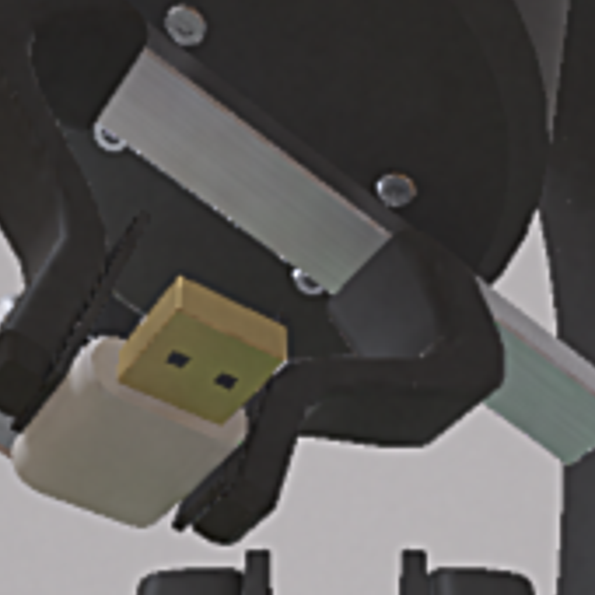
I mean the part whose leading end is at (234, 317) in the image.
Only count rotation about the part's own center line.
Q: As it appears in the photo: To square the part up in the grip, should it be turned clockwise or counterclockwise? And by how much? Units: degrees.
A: Clockwise, 14°

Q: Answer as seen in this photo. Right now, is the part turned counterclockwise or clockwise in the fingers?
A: Counterclockwise

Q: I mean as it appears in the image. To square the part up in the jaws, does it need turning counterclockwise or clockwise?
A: Clockwise
